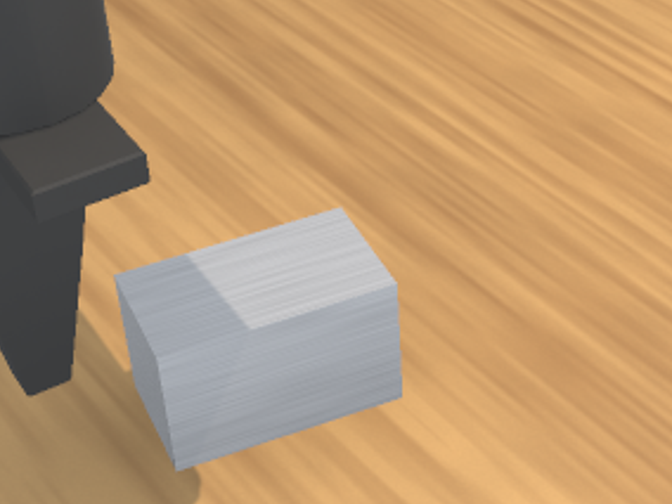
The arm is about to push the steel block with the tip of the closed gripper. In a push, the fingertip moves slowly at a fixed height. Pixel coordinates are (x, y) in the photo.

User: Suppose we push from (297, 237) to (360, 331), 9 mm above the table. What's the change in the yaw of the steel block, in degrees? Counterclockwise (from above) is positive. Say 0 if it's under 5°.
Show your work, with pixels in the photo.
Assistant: In the photo, it goes mostly down.
The center of mass is at (260, 337). Projected to the push's height, it's at (263, 363).
The push's line passes right of the center of mass.
Pushing down, right of the center of mass, turns it clockwise.
Answer: -36
